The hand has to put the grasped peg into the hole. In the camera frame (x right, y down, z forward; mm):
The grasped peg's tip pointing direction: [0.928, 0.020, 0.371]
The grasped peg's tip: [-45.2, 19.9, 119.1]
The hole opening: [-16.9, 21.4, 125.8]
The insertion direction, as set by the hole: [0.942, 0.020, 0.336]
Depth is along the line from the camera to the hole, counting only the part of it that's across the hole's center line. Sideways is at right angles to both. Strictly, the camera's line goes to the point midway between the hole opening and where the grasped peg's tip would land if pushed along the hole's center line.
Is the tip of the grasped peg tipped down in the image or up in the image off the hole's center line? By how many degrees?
0°
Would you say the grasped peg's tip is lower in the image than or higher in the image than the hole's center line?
higher
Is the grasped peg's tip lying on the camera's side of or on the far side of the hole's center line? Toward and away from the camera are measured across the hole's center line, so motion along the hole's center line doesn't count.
far side
